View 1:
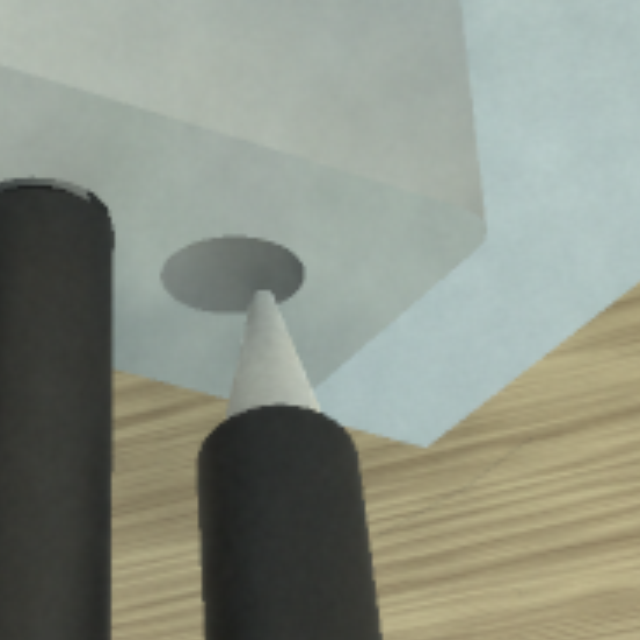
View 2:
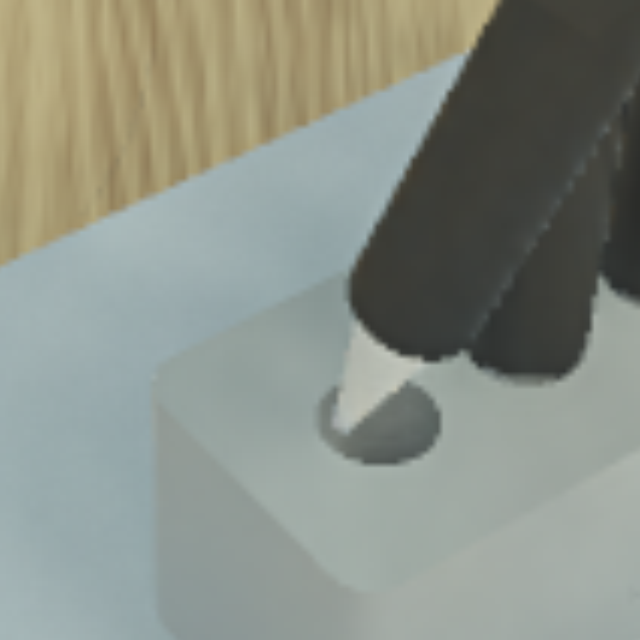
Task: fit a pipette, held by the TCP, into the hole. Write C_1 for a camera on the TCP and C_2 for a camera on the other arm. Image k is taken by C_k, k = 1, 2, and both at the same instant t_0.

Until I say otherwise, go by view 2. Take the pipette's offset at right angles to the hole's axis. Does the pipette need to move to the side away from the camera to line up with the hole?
Yes
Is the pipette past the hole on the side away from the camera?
No
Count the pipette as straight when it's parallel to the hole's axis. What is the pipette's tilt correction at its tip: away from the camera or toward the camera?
The tip needs 8° toward the camera.
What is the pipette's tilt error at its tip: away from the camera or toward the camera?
The tip is off by 8° away from the camera.
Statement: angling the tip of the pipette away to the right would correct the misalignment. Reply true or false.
true
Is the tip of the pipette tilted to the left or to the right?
The tip is tilted to the left.
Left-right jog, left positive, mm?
-2.9 mm
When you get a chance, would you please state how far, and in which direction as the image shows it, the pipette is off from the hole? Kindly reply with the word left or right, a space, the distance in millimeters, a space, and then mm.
left 2.9 mm
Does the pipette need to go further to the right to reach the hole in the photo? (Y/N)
Y
